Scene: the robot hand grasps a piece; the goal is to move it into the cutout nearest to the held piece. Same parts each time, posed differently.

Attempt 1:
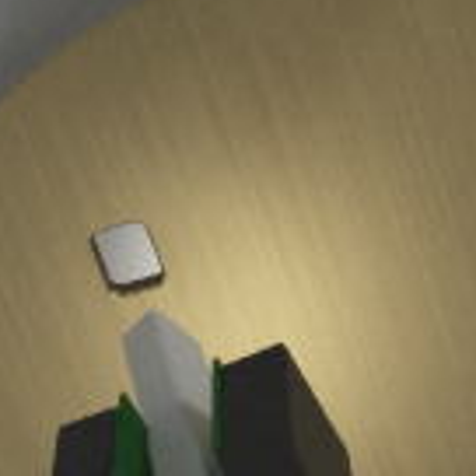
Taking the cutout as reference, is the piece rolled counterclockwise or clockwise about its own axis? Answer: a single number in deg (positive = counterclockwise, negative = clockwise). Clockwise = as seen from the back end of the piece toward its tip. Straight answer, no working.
+26.3
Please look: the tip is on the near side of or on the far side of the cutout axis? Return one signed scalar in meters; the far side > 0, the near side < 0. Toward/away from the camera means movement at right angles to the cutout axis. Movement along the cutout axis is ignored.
+0.0051
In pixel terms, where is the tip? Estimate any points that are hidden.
(161, 343)

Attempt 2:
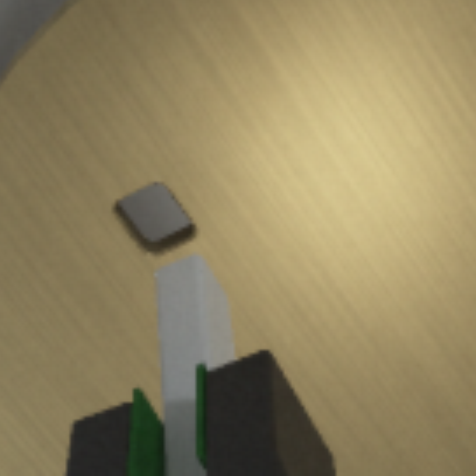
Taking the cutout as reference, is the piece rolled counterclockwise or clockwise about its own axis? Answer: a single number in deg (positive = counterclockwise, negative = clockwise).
-4.6
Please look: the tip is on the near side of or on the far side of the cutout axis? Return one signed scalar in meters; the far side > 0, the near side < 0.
+0.0020
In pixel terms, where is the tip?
(191, 285)

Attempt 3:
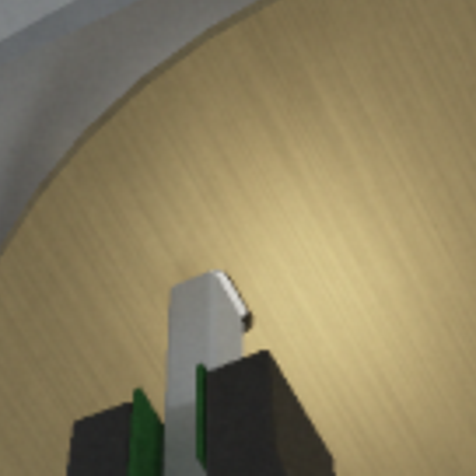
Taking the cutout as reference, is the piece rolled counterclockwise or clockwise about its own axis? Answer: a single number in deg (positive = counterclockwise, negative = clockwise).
0.0
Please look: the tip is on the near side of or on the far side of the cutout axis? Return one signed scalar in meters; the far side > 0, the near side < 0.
-0.0017
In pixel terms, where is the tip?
(205, 304)

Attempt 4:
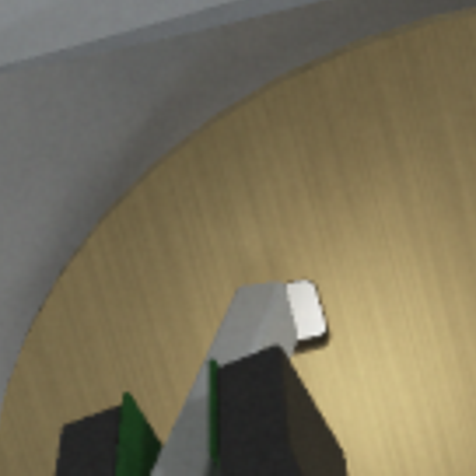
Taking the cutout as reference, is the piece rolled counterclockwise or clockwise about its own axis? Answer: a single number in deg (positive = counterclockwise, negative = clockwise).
-0.9
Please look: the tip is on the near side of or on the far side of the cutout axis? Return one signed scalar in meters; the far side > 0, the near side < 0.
-0.0027
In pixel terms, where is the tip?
(267, 312)

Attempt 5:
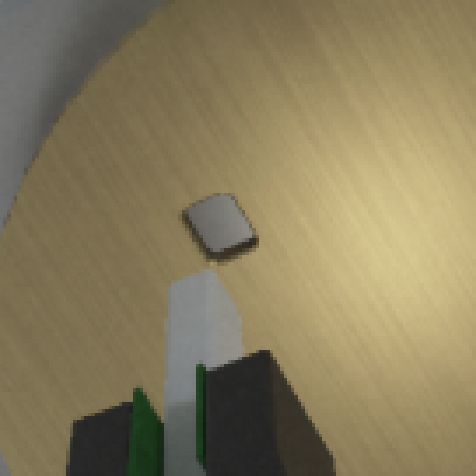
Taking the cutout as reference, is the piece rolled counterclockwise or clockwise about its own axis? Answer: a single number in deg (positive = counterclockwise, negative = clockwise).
-2.0
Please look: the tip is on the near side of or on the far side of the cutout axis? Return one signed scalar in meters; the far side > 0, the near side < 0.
-0.0008
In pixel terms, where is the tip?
(204, 302)

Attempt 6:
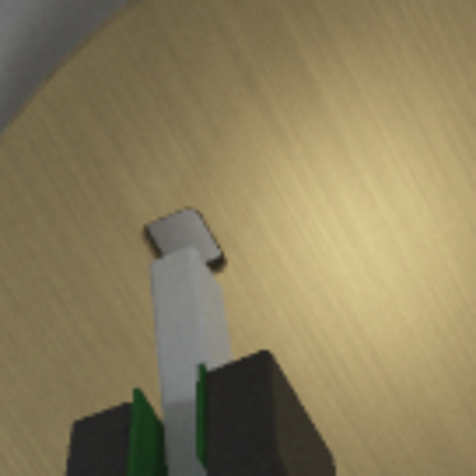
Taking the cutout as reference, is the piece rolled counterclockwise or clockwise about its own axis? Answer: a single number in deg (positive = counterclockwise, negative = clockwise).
0.0
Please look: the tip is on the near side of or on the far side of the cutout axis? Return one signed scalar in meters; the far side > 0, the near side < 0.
+0.0017
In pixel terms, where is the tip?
(185, 277)

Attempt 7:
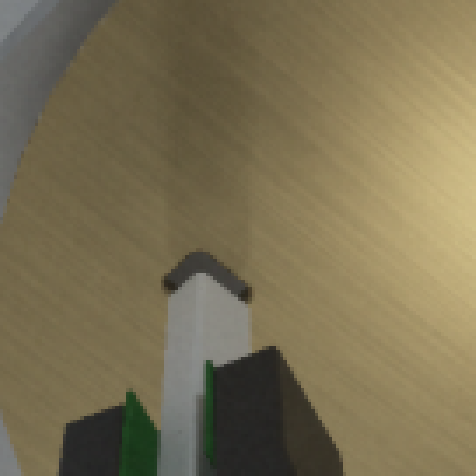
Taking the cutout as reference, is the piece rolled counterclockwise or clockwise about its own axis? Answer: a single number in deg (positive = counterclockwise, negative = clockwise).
0.0
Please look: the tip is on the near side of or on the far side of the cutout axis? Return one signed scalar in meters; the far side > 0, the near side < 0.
+0.0003
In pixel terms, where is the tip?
(209, 304)

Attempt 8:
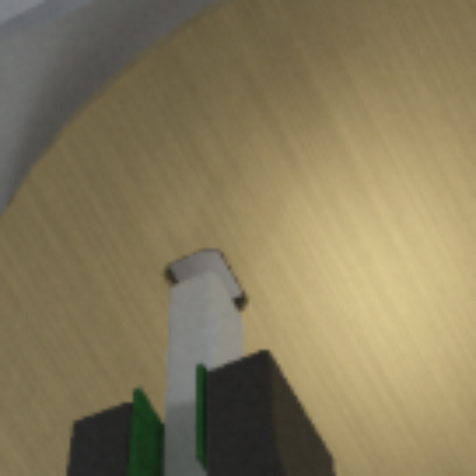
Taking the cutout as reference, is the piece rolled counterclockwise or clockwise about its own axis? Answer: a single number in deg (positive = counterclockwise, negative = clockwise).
0.0
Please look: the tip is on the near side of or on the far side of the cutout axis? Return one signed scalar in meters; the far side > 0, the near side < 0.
0.0000
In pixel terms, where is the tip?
(205, 304)
